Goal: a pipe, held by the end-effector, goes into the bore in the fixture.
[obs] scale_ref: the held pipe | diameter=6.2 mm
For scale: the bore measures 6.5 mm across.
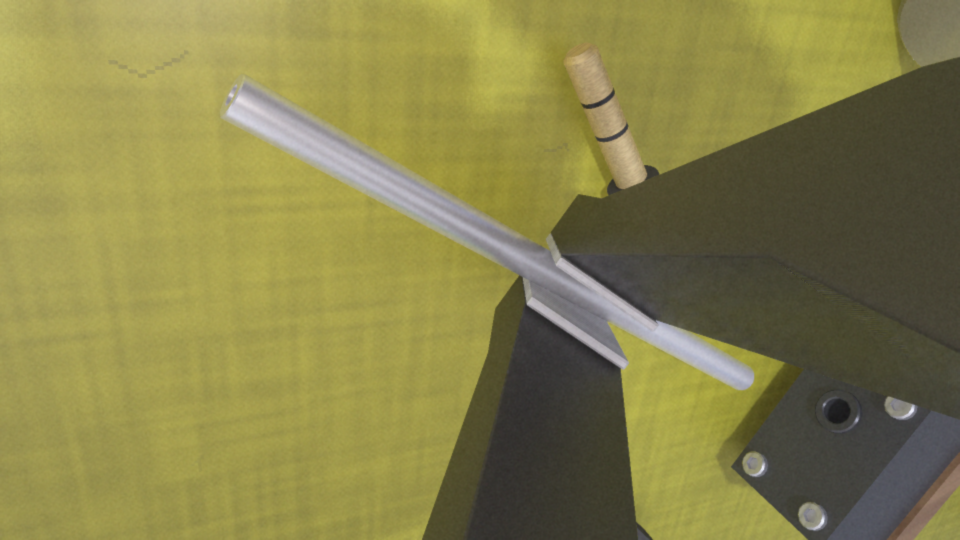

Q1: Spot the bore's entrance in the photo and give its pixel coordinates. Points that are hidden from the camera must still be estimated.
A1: (836, 410)
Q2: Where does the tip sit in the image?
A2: (741, 377)
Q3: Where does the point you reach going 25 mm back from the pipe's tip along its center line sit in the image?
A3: (683, 344)
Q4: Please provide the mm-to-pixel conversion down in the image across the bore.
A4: 3.9
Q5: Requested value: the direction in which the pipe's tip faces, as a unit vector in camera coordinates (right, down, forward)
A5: [0.73, 0.37, 0.57]
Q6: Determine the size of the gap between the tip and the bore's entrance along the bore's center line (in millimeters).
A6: 34.2
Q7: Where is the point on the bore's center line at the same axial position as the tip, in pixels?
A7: (767, 376)
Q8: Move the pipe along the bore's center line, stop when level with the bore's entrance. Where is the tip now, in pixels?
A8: (811, 410)
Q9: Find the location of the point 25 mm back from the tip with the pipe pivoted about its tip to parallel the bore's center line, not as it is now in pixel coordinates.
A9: (678, 347)
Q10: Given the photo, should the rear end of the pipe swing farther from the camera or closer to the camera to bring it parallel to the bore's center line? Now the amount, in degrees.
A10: 2° farther
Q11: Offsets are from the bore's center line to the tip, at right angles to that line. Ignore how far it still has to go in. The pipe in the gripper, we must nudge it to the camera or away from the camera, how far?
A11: To the camera, 5.6 mm.
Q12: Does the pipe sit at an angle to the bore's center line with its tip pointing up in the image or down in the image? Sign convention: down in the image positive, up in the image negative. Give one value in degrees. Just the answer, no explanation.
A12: 2
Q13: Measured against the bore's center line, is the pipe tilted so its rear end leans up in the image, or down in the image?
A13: Up
